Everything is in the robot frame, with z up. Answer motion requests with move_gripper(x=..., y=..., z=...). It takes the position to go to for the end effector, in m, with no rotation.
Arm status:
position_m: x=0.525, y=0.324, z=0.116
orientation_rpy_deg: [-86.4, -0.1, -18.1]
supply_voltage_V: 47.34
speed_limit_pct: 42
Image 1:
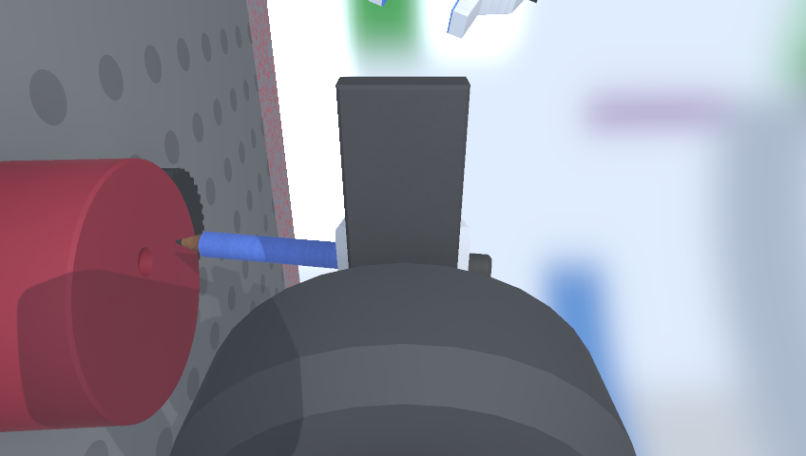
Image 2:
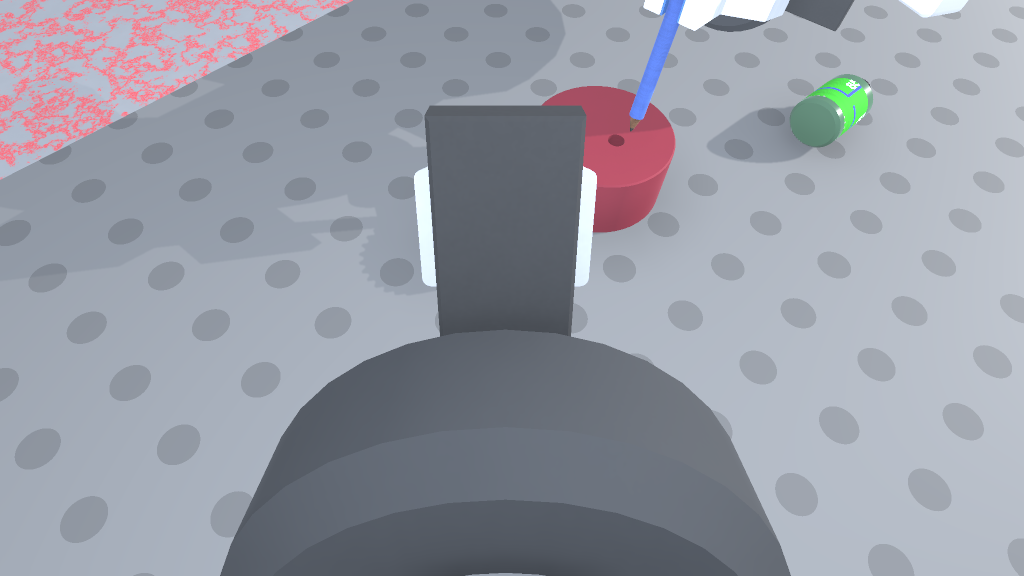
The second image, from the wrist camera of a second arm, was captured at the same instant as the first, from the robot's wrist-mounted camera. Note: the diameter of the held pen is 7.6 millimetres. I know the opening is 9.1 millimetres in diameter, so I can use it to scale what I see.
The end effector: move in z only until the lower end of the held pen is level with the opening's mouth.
move_gripper(x=0.525, y=0.324, z=0.105)
